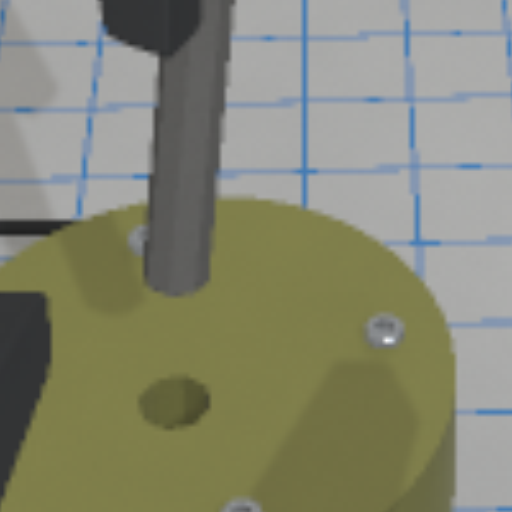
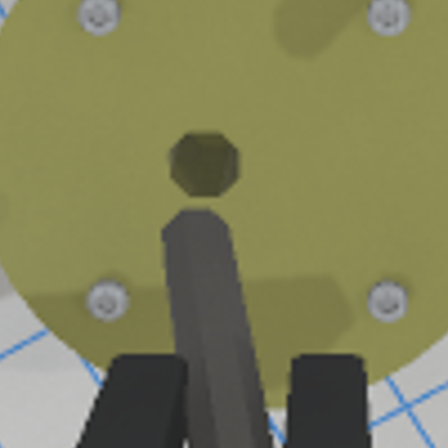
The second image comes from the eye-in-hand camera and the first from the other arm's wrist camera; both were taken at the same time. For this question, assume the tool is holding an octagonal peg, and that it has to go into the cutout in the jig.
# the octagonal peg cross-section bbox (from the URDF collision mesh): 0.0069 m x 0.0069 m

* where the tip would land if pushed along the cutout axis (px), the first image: (184, 401)
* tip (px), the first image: (175, 278)
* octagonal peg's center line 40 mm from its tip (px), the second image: (228, 433)
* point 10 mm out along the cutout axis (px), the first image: (169, 339)
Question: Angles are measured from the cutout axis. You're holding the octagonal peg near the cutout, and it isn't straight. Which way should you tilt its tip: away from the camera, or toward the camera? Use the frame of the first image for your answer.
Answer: away
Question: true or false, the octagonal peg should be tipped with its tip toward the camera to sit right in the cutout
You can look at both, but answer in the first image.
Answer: false
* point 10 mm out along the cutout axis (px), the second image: (196, 196)
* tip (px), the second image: (195, 237)
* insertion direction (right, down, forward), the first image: [-0.02, 0.85, 0.53]
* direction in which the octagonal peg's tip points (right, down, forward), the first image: [-0.13, 0.90, 0.42]
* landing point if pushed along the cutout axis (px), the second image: (210, 172)
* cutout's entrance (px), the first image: (174, 402)
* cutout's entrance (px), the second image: (204, 164)
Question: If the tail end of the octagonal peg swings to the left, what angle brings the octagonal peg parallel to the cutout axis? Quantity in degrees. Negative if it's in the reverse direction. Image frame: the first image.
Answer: 7
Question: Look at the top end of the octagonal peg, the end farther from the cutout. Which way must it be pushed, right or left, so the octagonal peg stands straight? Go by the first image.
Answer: Left
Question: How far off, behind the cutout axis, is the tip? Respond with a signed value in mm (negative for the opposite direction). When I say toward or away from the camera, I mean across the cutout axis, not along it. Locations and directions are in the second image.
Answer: 0.8
